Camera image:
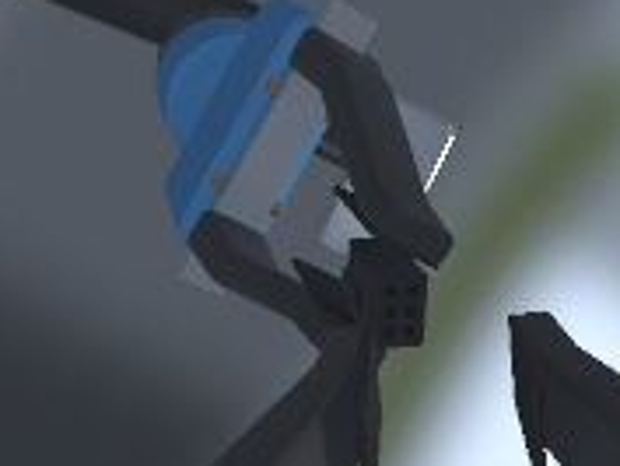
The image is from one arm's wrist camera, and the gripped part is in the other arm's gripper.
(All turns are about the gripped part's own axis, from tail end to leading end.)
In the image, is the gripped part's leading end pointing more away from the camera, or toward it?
toward
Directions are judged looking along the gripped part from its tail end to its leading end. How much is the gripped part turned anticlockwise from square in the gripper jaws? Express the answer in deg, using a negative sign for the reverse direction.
-28.8
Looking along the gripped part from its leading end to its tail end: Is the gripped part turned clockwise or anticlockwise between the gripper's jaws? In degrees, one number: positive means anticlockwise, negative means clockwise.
28.8
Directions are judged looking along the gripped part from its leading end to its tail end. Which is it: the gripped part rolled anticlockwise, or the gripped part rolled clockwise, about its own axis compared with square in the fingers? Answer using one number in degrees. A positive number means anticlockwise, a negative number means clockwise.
28.8
